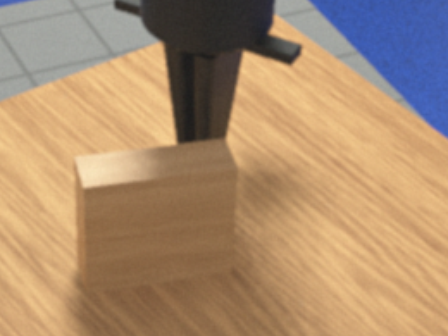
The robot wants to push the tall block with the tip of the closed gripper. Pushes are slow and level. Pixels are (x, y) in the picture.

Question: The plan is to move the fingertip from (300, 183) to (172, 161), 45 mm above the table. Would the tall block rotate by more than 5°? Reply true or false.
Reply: true

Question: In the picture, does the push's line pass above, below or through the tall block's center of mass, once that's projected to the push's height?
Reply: Above it

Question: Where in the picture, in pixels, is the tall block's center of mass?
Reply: (155, 216)

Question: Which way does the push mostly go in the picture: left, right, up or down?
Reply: left
